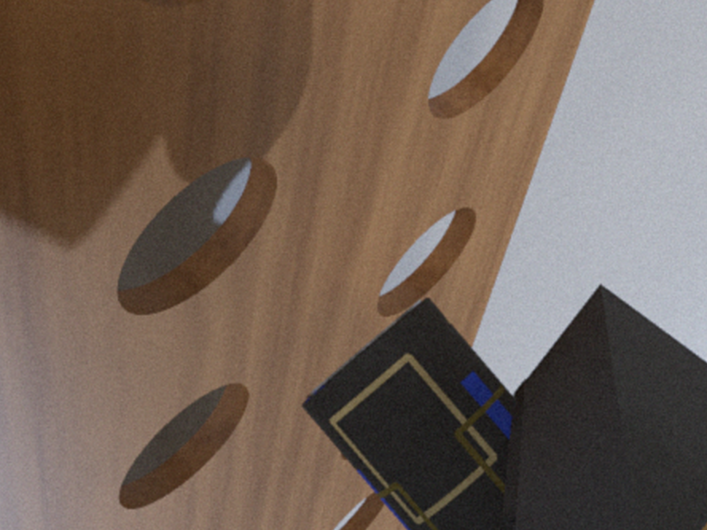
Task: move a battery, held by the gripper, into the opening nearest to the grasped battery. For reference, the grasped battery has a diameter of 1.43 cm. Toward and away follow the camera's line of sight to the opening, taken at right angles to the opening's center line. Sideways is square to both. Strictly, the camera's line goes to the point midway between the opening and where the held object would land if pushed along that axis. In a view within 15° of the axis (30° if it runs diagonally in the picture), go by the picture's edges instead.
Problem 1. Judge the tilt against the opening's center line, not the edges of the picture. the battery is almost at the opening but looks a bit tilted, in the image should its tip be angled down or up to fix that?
its tip should be angled down.
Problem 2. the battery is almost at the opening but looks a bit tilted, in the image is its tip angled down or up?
its tip is angled up.
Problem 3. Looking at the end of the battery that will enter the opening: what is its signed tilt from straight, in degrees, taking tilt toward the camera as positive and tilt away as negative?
17°
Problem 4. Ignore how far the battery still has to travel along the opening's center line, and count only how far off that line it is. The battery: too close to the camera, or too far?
Too far
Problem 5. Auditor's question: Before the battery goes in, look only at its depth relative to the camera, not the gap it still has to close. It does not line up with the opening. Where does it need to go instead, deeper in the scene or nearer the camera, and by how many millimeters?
Nearer the camera, 8.7 mm
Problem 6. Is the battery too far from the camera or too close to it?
Too far from the camera, by 8.7 mm.
